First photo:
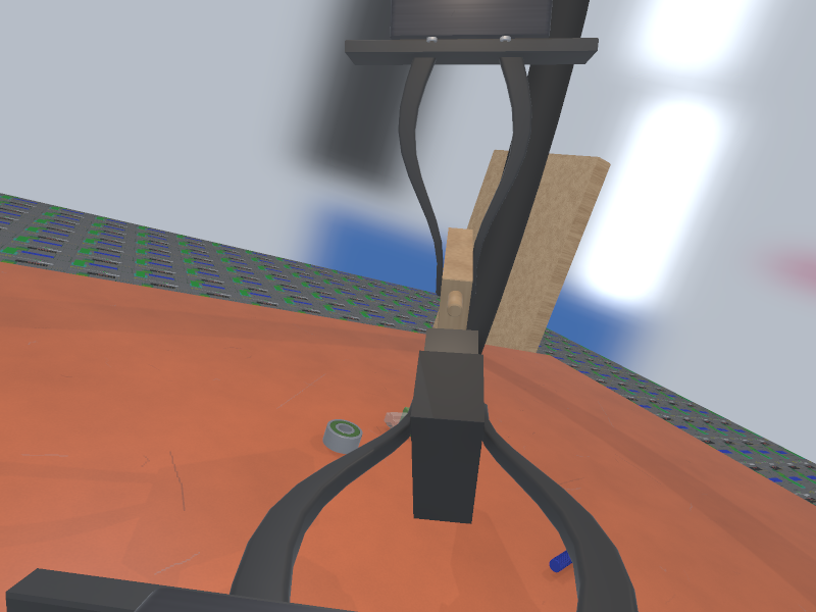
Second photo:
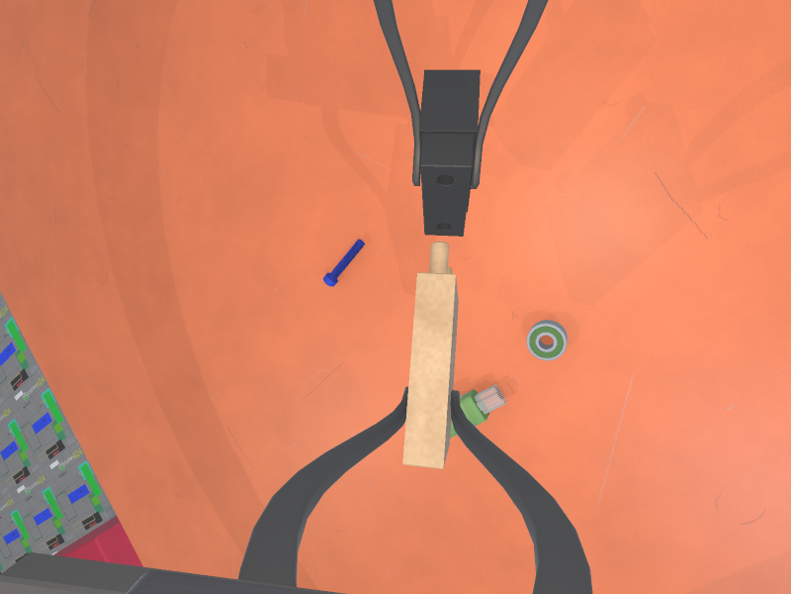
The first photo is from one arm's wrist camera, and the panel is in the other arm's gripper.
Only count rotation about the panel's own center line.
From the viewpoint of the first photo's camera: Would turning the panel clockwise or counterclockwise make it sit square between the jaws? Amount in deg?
Counterclockwise, 3 degrees
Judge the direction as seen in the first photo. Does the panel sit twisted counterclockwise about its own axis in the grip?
No
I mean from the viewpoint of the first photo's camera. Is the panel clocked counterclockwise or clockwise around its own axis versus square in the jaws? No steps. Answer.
Clockwise
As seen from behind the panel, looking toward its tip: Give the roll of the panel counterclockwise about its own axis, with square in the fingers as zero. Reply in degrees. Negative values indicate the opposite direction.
3
